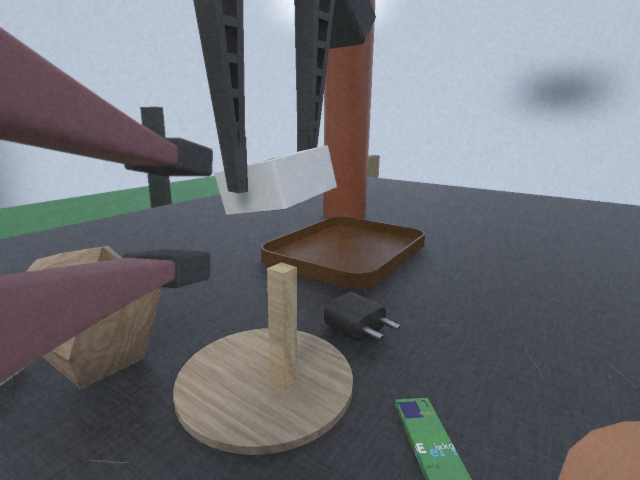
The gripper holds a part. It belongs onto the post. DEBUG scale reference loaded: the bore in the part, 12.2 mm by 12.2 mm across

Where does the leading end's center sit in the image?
(282,200)
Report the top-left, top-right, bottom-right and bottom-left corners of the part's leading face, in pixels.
(224,215), (280,194), (338,186), (285,209)
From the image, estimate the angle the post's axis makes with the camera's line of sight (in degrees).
68°
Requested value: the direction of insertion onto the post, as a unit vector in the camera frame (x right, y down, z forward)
[-0.01, 0.96, 0.28]
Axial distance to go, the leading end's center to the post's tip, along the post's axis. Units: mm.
35.8 mm
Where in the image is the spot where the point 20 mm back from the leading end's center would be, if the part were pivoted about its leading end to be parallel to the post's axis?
(281,160)
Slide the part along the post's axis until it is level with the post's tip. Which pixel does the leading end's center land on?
(283,268)
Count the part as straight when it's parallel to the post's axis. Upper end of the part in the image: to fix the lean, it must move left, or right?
right
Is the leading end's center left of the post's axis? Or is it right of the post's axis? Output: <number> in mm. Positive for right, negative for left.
0.5
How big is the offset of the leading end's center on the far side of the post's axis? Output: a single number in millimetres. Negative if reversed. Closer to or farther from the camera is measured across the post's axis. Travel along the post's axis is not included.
-0.4
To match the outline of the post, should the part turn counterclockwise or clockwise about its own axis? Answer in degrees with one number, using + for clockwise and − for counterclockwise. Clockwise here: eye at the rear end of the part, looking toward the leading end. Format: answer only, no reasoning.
0
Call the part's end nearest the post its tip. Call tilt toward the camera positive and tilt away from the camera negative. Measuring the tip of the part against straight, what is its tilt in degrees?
+4°
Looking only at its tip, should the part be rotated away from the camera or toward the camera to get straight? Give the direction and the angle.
Away from the camera, 4°
